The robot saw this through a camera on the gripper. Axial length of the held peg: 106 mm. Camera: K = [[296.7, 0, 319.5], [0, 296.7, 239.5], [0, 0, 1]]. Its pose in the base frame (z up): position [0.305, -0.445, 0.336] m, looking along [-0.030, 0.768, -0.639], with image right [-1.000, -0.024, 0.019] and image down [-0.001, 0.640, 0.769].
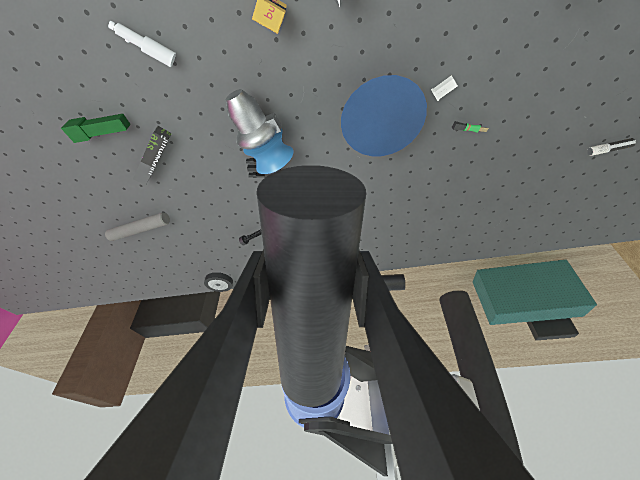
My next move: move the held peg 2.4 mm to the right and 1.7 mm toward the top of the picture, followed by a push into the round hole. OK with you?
Not yet. Tilt the held peg's tail end 13° toward the bottom of the picture, pivoting on its tip. Then make that move, and guide it straight in.
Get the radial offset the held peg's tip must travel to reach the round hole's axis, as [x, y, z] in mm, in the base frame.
[-2.4, -0.1, -1.6]
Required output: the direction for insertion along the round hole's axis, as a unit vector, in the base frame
[0.00, 1.00, -0.03]
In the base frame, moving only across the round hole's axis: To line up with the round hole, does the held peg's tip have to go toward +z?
No
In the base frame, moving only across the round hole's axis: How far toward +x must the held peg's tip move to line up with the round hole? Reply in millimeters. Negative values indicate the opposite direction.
-2.4
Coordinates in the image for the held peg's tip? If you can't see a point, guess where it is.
(311, 374)
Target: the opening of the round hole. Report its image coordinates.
(315, 374)
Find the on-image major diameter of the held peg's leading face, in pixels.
61 px
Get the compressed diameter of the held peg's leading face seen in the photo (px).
59 px
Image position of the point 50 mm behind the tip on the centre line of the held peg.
(311, 313)
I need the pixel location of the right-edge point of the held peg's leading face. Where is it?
(341, 374)
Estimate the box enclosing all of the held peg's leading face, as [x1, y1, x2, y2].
[280, 347, 341, 406]
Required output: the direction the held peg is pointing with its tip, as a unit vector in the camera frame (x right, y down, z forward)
[-0.02, 0.78, 0.63]
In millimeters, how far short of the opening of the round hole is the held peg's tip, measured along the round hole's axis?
Hard to tell when looking along the axis: probably 0 to 14 mm. A side view would settle it.
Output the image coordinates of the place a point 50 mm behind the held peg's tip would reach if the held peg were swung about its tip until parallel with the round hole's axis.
(311, 340)
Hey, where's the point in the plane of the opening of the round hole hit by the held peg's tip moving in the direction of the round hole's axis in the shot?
(311, 377)
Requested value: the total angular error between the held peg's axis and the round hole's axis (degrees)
13°
